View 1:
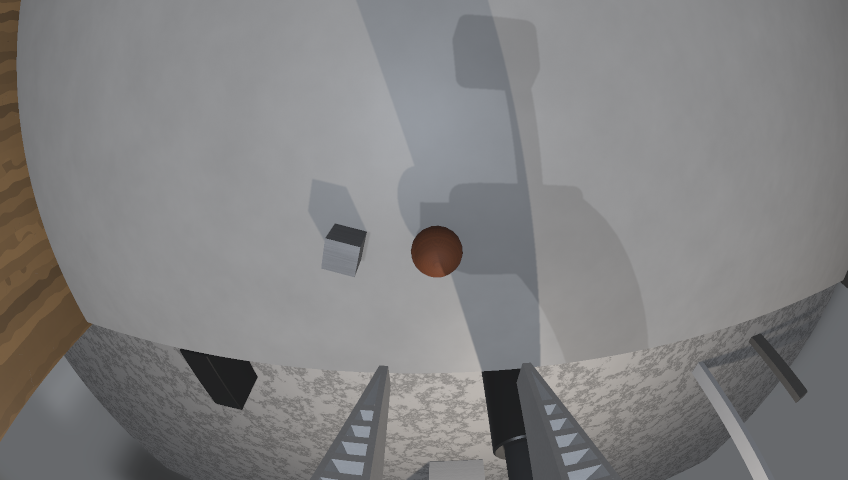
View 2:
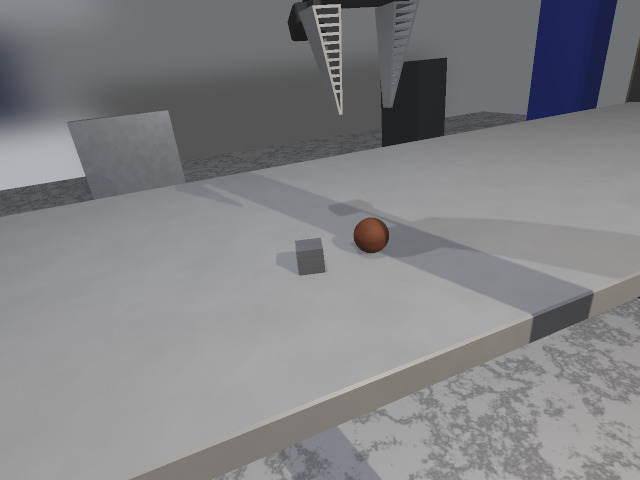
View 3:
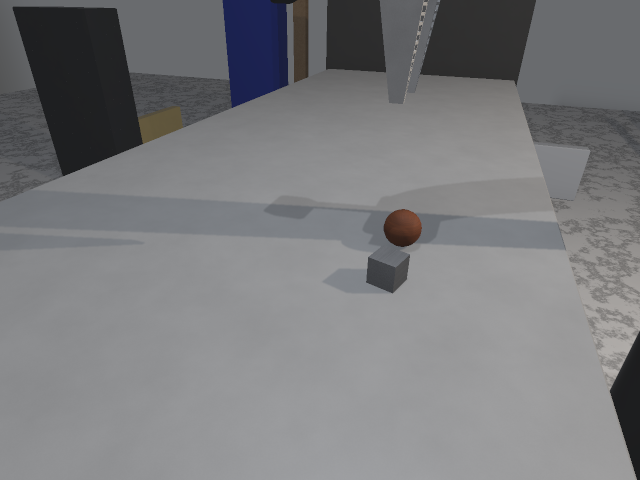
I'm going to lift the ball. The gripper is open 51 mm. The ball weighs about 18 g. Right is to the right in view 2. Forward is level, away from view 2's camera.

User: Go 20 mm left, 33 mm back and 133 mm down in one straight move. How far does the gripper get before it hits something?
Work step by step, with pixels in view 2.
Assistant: Path of the gripper's tip: (363, 110) to (353, 247)
Height above the table: 148 mm to 14 mm
After 115 mm, a finger hits the ball at (374, 218).
Answer: About 115 mm
